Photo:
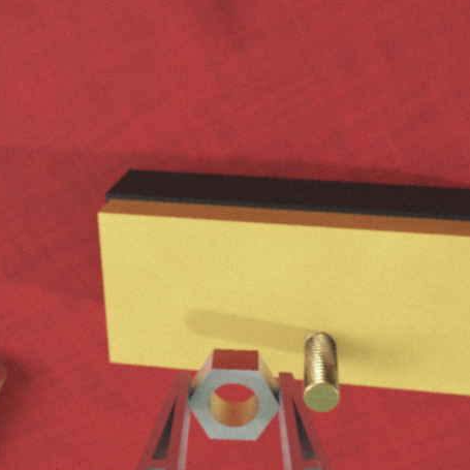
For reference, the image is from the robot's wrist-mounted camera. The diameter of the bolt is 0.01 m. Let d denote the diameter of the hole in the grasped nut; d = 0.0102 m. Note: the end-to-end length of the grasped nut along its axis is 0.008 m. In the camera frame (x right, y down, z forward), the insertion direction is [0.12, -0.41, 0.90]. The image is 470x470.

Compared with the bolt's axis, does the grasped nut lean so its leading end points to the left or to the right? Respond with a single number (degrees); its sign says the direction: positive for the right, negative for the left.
-5.2

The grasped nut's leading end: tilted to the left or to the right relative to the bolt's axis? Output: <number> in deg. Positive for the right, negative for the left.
-5.2

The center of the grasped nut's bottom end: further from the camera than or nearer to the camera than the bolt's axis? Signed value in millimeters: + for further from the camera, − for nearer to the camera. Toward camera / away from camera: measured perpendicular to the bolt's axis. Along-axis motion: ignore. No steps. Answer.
-24.4

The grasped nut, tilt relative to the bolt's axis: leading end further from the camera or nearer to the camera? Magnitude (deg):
further, 5.8°

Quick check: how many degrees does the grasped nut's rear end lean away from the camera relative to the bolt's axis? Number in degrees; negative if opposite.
-5.8

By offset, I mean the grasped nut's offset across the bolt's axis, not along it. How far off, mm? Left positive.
20.6 mm

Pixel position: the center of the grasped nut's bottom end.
[235, 382]

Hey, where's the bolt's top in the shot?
[321, 398]

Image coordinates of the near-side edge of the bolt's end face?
[322, 383]

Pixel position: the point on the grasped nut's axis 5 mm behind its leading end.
[234, 395]

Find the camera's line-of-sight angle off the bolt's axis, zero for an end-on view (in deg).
38.2°

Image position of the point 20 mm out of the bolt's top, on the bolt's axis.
[321, 451]

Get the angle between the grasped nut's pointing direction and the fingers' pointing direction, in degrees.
4.0°

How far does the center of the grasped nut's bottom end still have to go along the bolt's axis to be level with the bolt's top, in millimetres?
28.7 mm

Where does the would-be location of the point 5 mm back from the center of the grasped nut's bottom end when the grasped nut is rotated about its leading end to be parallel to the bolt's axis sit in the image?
[232, 397]

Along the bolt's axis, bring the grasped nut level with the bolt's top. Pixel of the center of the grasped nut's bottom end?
[248, 313]

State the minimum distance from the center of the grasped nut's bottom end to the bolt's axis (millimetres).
31.9 mm
